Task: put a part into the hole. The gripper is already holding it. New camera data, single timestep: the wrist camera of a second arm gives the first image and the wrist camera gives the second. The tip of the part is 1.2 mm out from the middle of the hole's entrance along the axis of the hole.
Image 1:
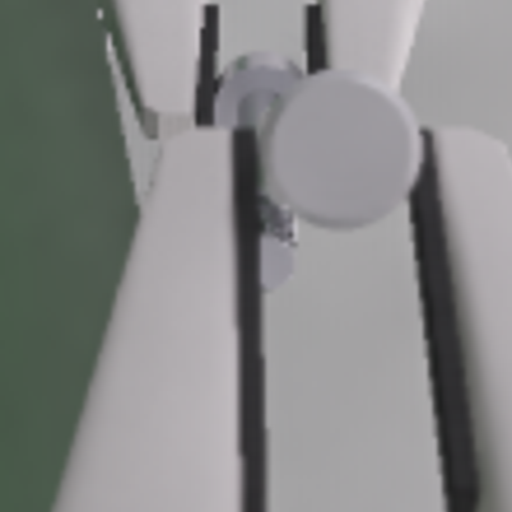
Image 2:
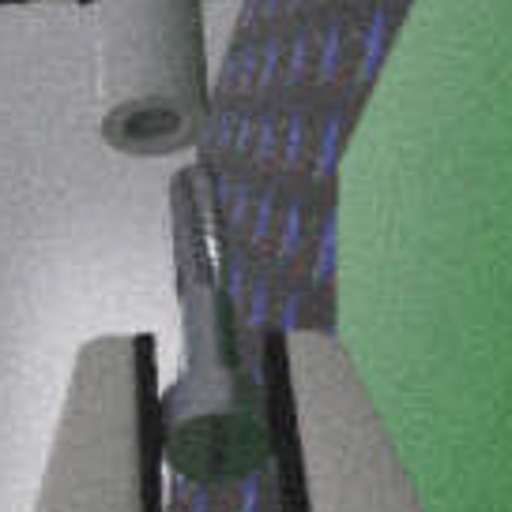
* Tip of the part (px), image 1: (265, 264)
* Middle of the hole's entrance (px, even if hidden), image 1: (316, 151)
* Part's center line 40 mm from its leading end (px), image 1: (262, 107)
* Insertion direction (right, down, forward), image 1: [0.00, 0.01, -1.00]
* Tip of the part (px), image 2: (193, 183)
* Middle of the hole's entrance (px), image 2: (155, 126)
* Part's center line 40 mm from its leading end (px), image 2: (214, 420)
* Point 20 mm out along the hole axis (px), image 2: (164, 285)
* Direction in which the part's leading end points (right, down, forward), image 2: [-0.01, -0.69, 0.72]
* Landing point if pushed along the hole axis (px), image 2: (192, 174)
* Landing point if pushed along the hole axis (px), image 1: (265, 264)
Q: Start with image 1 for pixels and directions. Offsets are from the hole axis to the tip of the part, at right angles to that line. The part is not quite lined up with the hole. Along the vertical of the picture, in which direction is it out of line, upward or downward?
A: Downward
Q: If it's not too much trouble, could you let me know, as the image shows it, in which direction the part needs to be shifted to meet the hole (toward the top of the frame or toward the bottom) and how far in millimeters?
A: Toward the top of the frame, 10.6 mm
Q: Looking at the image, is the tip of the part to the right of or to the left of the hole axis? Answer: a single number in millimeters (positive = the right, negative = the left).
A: -4.8
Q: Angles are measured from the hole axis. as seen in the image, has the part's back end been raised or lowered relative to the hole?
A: it's been raised.
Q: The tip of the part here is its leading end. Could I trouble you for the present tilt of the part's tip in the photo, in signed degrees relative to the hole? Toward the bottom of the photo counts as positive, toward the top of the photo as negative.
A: +23°
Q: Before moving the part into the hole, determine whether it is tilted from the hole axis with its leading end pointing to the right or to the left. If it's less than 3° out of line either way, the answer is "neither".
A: neither
